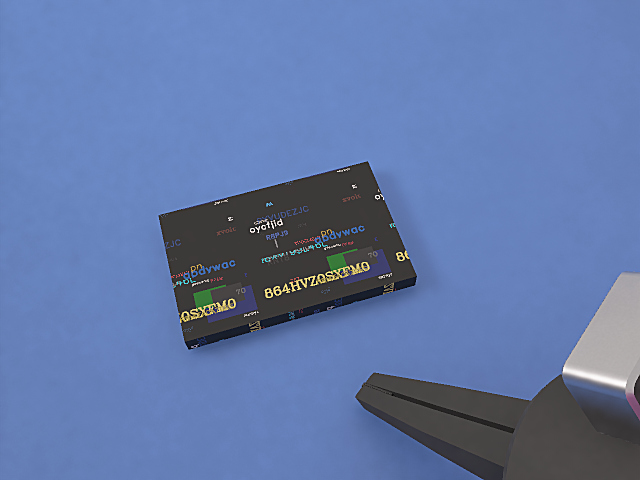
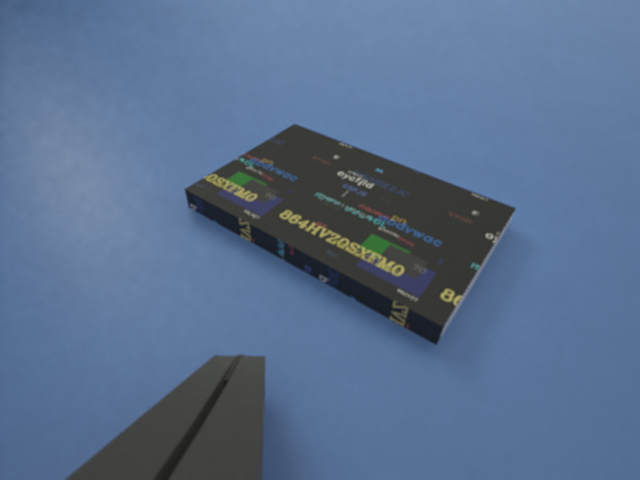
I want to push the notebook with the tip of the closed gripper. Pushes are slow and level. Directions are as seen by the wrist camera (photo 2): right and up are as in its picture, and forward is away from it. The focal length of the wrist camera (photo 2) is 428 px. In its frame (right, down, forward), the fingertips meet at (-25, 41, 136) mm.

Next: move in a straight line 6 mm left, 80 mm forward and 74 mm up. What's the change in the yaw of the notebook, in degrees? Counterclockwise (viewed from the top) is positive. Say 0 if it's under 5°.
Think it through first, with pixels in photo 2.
The push goes from (240, 368) to (258, 175).
In photo 2, it goes mostly up.
The center of mass is at (348, 207).
The push's line passes left of the center of mass.
Pushing up, left of the center of mass, turns it clockwise.
Answer: -27

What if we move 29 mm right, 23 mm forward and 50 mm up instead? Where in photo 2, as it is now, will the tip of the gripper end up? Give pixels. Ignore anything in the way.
(331, 214)

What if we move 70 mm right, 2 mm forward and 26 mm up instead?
(457, 286)

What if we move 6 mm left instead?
(220, 368)
